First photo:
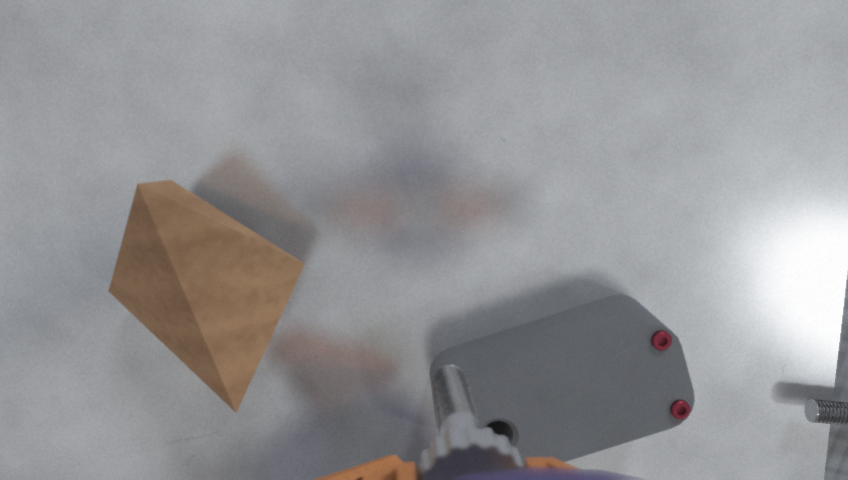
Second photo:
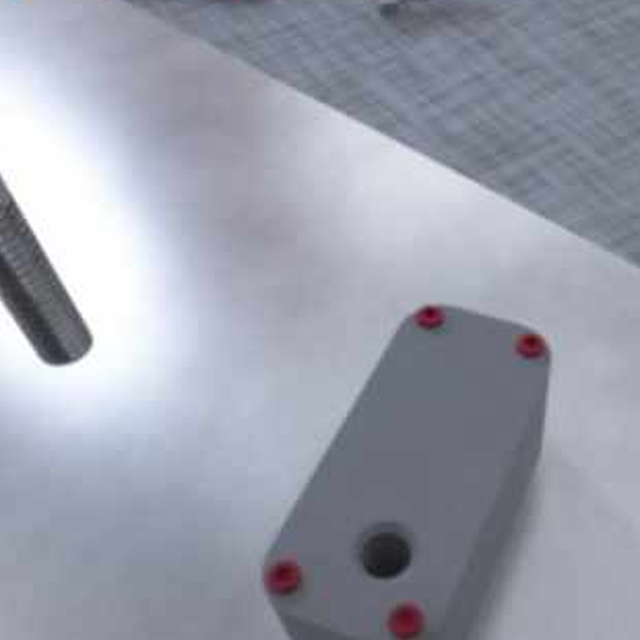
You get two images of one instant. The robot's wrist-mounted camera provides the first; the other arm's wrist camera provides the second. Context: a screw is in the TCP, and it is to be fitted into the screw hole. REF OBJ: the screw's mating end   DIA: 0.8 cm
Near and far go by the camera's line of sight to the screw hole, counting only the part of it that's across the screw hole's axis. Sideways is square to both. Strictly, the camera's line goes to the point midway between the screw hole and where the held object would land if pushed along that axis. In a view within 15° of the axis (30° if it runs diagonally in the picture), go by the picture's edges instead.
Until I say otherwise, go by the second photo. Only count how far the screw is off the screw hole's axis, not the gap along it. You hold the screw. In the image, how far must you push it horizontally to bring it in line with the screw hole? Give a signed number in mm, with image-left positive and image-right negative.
-31 mm
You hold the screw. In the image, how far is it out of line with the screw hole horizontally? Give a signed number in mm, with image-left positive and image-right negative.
+31 mm
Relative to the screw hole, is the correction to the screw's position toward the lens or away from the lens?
Toward the lens
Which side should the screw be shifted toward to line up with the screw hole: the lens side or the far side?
the lens side
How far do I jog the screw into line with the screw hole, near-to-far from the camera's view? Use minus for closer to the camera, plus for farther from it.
-26 mm
